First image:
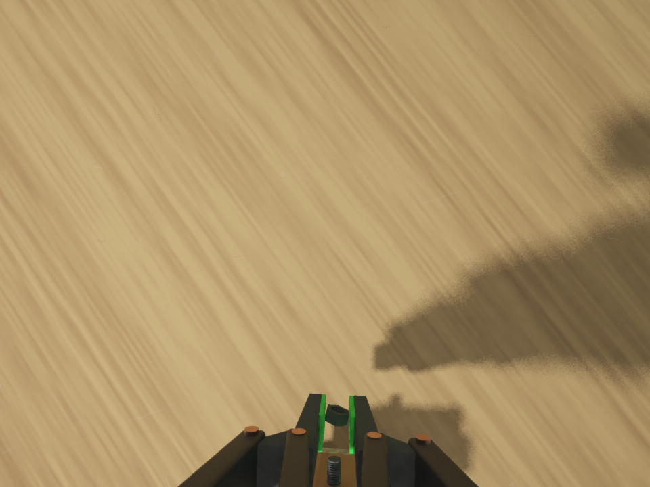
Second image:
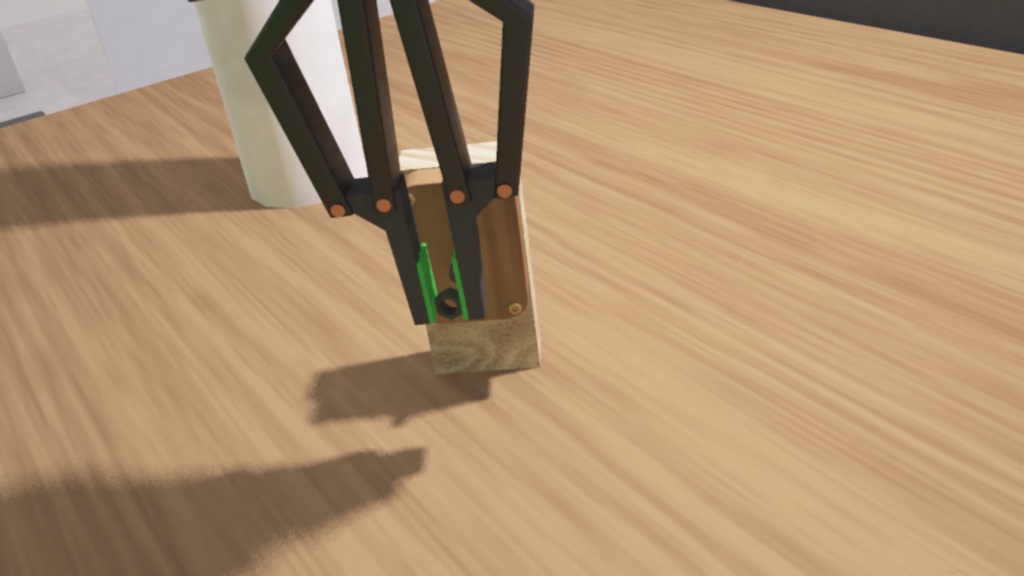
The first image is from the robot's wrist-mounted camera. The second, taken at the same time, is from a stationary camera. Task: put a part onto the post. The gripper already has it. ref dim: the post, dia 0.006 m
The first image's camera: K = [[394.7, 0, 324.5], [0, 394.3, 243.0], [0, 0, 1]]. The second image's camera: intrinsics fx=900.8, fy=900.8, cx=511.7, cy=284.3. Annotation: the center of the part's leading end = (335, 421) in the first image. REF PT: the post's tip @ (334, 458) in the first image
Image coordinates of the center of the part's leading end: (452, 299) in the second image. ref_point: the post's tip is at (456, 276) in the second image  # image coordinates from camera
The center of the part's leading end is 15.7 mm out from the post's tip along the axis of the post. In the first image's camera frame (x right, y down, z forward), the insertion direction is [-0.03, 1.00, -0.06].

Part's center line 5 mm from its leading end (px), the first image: (338, 410)
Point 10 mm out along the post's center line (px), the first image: (335, 434)
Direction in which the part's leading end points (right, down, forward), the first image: [-0.25, 0.97, -0.04]
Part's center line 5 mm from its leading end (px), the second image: (448, 307)
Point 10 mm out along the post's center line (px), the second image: (454, 291)
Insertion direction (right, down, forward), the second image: [0.04, -0.53, 0.85]
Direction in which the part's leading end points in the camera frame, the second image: [0.25, -0.53, 0.81]
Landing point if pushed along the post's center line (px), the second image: (456, 276)
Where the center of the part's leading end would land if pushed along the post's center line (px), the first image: (334, 459)

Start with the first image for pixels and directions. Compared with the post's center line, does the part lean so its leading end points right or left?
Left
